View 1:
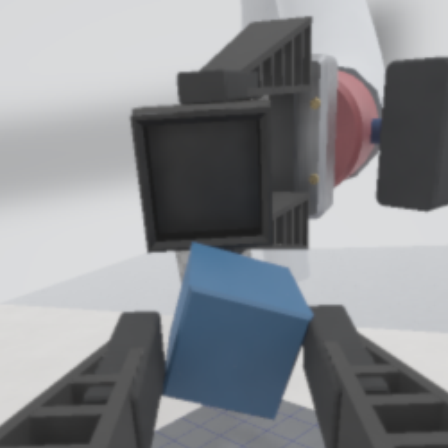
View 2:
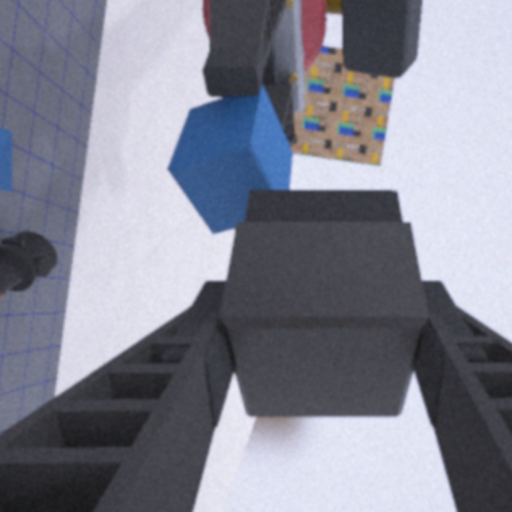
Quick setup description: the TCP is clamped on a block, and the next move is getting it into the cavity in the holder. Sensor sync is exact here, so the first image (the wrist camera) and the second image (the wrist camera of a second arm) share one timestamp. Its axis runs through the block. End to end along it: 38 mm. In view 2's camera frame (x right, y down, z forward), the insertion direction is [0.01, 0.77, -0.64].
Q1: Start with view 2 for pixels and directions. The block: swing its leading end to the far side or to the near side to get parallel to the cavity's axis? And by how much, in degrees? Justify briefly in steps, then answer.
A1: Leading end at (229,195)
30 mm back along its center line: (241,142)
If it were straight, that would be at (240,143)
The difference has a component of 1.6 px to the near side
At about 2.52 px/mm, that's 1.6 / 2.52 = 0.6 mm
Its back end leans asin(0.6 / 30) = 1° that way, so its leading end points to the far side
So: near side, 1°

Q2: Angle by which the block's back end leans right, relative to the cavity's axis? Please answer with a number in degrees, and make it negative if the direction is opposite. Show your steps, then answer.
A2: Leading end at (229,195)
30 mm back along its center line: (241,142)
If it were straight, that would be at (240,143)
The difference has a component of 0.9 px right
At about 2.86 px/mm, that's 0.9 / 2.86 = 0.3 mm
Its back end leans asin(0.3 / 30) = 1° that way, so its leading end points left
So: 1

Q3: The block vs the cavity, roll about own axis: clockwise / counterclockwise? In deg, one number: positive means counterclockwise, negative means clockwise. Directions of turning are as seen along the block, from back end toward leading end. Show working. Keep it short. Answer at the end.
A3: Across its leading end, its midline runs from (193,205) to (267,184)
Matched to the cavity, that would run from (188,194) to (271,195)
So it's rolled about 19° clockwise
So: -19

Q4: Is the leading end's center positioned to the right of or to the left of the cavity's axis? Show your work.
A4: Leading end at (229,195), cavity at (323,244)
Gap along the axis ≈ 18.2 mm
Pushed straight in, it lands at (221,233)
Its miss has a component of 102.7 px left
Scale that way ≈ 3.42 px/mm
Offset = 102.7 / 3.42 = 30.0 mm
So: left

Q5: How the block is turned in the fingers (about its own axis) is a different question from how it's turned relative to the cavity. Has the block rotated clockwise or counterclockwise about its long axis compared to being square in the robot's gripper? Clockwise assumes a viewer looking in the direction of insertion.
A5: clockwise
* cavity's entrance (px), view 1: (205,184)
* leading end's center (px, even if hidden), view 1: (227,299)
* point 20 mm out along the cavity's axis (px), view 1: (204,197)
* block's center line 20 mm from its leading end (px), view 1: (231,327)
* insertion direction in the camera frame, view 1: [-0.03, -0.44, 0.90]
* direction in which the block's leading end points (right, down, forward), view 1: [-0.05, -0.42, 0.90]
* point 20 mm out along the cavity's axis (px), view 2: (323,203)
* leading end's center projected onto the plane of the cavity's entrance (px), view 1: (226,278)

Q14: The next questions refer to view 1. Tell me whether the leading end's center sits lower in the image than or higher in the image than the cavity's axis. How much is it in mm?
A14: lower, 29.4 mm
